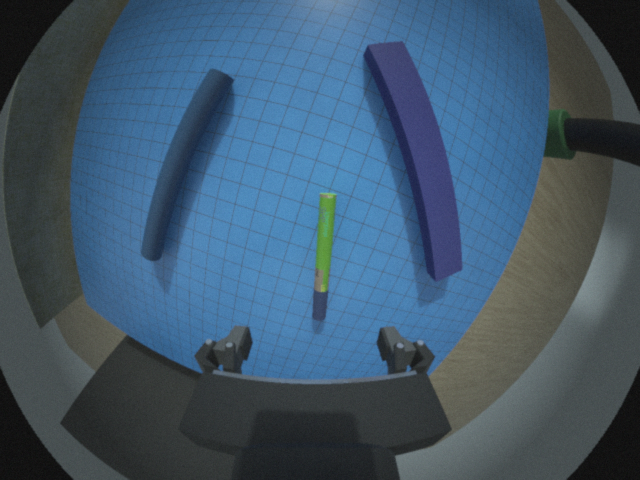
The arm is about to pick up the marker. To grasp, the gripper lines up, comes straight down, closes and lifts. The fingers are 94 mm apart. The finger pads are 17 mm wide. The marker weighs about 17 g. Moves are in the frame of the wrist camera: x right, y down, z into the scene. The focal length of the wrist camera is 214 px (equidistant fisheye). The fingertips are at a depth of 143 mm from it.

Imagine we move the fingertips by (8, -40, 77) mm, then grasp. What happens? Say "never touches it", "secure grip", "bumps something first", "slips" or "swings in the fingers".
secure grip
